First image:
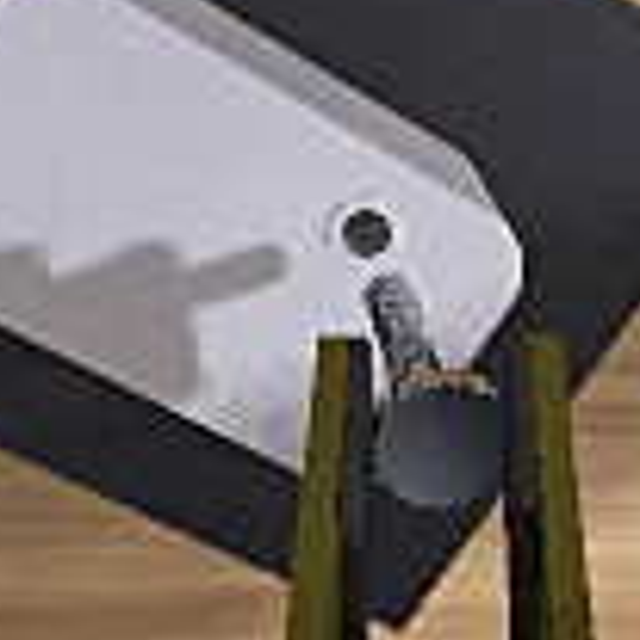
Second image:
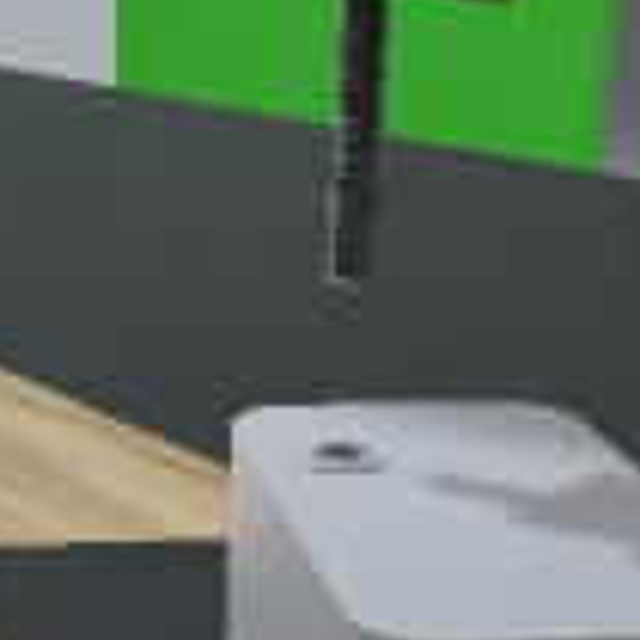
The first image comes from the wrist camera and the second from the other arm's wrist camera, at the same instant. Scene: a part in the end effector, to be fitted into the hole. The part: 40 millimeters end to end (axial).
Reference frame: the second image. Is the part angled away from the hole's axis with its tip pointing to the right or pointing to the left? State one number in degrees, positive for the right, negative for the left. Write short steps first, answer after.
Tip at (352, 280)
30 mm back along its center line: (366, 1)
If it were straight, that would be at (366, 1)
The difference has a component of 0.0 px to the right
At about 9.27 px/mm, that's 0.0 / 9.27 = 0.0 mm
Its rear end leans asin(0.0 / 30) = 0° that way
So: 0
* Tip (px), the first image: (387, 294)
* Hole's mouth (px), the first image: (366, 234)
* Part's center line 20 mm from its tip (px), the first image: (412, 362)
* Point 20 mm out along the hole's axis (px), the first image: (387, 291)
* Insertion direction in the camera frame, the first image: [-0.17, -0.43, 0.89]
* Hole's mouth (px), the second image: (342, 452)
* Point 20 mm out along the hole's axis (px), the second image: (350, 282)
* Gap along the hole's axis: 20.2 mm
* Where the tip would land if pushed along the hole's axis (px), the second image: (343, 451)
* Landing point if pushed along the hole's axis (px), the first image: (366, 236)
